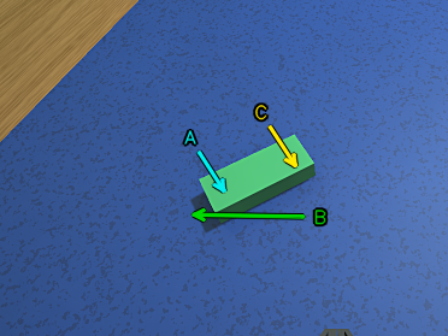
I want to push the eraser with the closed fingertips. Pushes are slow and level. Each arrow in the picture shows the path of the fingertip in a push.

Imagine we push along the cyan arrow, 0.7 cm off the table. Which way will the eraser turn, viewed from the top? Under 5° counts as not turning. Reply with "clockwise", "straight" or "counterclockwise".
counterclockwise
